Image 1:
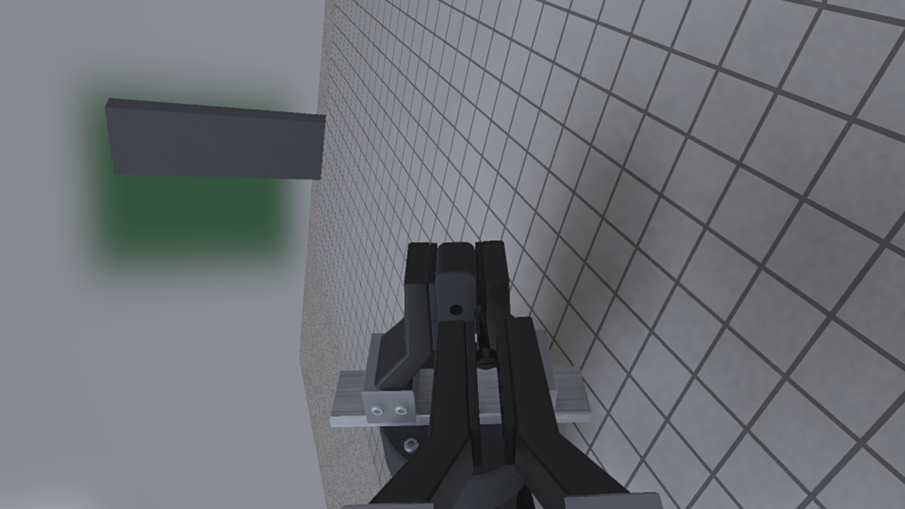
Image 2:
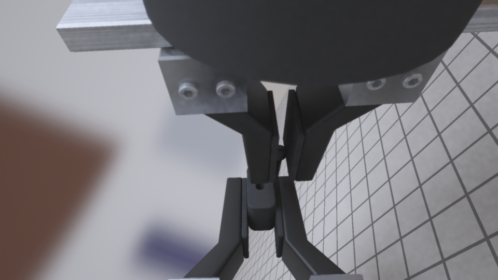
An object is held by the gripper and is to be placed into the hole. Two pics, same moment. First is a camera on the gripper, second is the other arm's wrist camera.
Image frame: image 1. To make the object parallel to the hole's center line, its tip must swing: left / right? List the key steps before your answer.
Tip at (478, 308)
10 mm back along its center line: (482, 336)
If it were straight, that would be at (480, 332)
The difference has a component of 2.5 px right
At about 3.81 px/mm, that's 2.5 / 3.81 = 0.7 mm
Its tail end leans asin(0.7 / 10) = 4° that way, so its tip points left
Answer: right
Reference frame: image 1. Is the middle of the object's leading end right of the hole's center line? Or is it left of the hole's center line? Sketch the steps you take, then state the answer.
Tip at (478, 308), hole at (456, 310)
Gap along the axis ≈ 2.2 mm
Pushed straight in, it lands at (478, 303)
Its miss has a component of 22.3 px right
Scale that way ≈ 3.54 px/mm
Offset = 22.3 / 3.54 = 6.3 mm
Answer: right
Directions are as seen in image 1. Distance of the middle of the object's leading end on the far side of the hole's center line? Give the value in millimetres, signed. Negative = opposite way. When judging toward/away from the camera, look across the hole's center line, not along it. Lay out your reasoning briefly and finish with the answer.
Image 1: tip at (478, 308), hole at (456, 310)
Image 2: tip at (274, 178), hole at (260, 186)
Let g be the gap along the axis, d the offset away from image 1's camera, and s the offset to the right in image 1
s ≈ 6.3 mm
In image 1 it looks -0.5 mm out along the axis: 0.62 g + 0.78 d - 0.03 s = -0.5
In image 2 it looks 3.3 mm out along the axis: 0.65 g - 0.76 d + 0.03 s = 3.3
Solving: g = 2.2 mm, d = -2.2 mm
Answer: -2.2
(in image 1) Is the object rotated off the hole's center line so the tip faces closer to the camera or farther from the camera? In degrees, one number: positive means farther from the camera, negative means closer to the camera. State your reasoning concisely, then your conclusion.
Tip at (478, 308)
10 mm back along its center line: (482, 336)
If it were straight, that would be at (480, 332)
The difference has a component of 4.6 px farther from the camera
At about 2.91 px/mm, that's 4.6 / 2.91 = 1.6 mm
Its tail end leans asin(1.6 / 10) = 9° that way, so its tip points closer to the camera
Answer: -9
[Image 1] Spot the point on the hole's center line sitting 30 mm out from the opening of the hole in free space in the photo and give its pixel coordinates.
(457, 390)
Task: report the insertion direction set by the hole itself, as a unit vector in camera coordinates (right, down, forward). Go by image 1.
[0.00, -0.52, 0.85]
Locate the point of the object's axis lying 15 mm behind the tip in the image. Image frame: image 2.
(278, 156)
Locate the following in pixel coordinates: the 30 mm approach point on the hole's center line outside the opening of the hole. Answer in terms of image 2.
(259, 130)
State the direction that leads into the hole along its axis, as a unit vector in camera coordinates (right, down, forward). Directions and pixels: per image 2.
[0.03, 0.77, 0.63]
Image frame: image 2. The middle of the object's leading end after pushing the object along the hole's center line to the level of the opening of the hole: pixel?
(274, 181)
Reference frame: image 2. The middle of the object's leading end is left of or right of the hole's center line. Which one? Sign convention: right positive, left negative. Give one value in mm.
6.1
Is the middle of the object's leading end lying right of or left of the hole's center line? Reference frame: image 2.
right
